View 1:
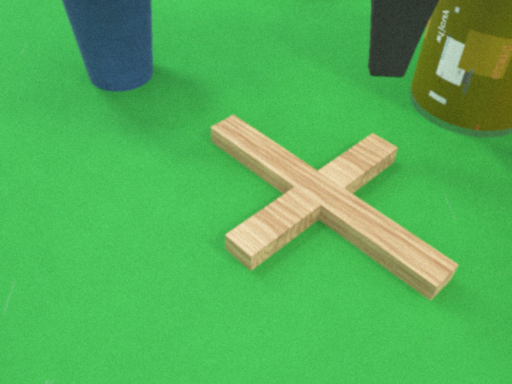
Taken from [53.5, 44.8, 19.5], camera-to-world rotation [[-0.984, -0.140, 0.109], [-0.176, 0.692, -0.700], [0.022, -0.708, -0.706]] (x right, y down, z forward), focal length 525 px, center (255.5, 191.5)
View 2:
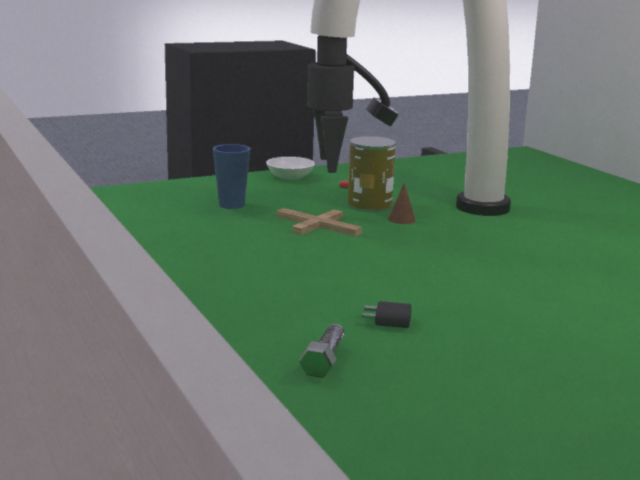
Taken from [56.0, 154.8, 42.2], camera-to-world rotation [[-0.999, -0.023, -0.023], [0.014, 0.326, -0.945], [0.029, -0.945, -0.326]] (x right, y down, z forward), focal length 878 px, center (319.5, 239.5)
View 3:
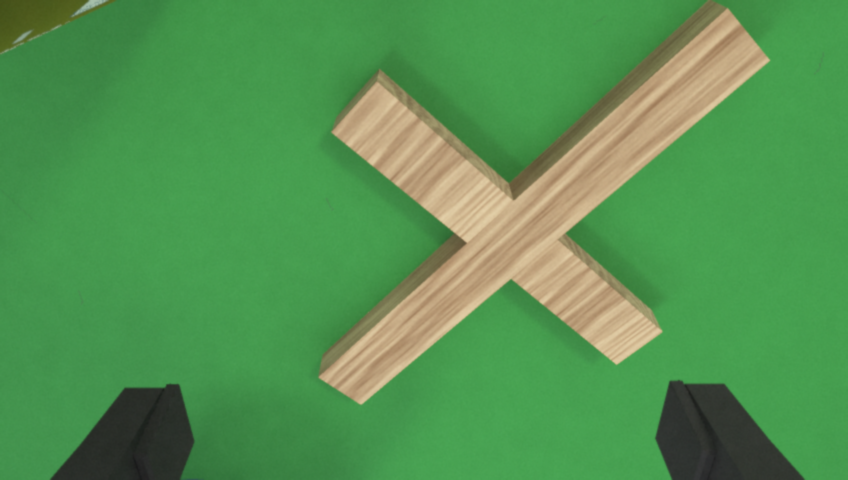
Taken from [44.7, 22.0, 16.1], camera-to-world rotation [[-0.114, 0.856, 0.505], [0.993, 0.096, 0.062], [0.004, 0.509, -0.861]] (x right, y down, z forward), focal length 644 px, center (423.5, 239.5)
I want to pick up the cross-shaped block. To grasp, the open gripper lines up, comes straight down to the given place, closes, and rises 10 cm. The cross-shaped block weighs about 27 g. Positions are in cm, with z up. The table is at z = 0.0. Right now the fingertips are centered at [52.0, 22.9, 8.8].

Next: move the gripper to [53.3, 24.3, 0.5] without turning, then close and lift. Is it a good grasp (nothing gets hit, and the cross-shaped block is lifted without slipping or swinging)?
Yes.

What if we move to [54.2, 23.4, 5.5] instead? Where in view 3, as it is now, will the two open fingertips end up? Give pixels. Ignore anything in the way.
[267, 373] and [602, 371]

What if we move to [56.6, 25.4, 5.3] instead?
[352, 452] and [656, 450]
